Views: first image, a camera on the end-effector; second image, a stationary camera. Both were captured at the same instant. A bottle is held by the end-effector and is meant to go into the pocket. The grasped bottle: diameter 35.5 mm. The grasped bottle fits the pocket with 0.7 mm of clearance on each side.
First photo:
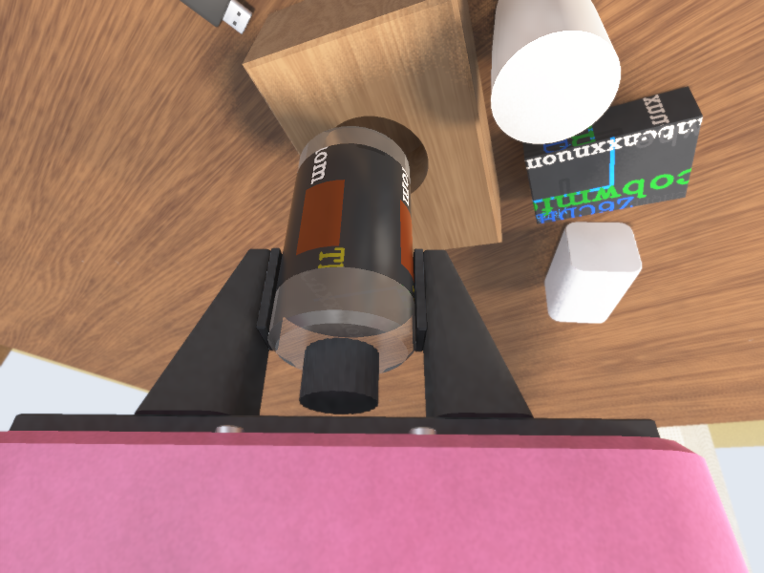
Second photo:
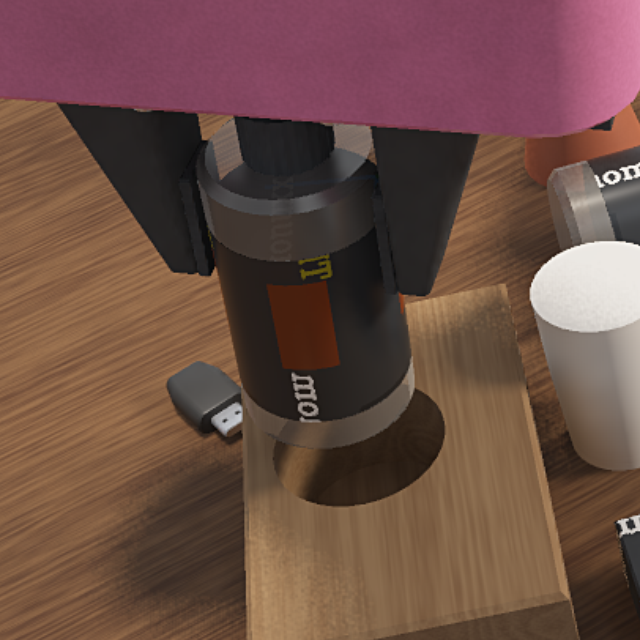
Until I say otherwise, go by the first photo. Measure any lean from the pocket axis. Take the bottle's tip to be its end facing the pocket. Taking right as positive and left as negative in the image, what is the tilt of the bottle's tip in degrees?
-5.8°

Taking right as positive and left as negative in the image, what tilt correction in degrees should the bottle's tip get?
5.8°

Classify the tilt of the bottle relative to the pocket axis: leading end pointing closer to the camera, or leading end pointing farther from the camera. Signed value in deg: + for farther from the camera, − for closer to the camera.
1.4

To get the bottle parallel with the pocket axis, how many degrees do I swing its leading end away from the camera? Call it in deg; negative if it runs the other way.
-1.4

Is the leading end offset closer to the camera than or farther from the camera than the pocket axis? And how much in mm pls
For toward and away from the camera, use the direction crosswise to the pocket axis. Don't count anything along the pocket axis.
Closer, 3.6 mm

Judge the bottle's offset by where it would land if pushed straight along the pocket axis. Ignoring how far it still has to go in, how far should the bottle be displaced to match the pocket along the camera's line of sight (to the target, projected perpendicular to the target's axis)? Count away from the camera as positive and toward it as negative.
+3.6 mm
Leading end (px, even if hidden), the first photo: (354, 169)
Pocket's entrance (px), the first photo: (374, 163)
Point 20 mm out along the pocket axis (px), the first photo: (367, 206)
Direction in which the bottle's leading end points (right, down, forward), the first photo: [0.01, -0.84, 0.54]
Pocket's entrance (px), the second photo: (358, 441)
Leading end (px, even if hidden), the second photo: (331, 394)
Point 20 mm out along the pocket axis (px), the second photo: (337, 371)
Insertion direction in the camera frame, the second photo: [0.19, 0.76, 0.62]
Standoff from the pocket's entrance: 9.0 mm
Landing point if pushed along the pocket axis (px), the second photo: (340, 424)
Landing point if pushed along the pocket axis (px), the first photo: (358, 151)
